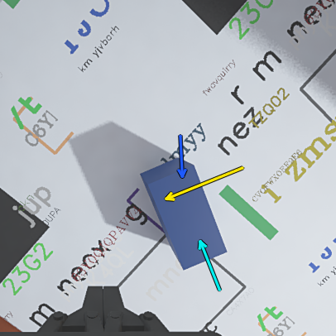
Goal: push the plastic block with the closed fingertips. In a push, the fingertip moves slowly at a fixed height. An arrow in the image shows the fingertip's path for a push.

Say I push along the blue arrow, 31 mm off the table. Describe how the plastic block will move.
It slides along with almost no turn.
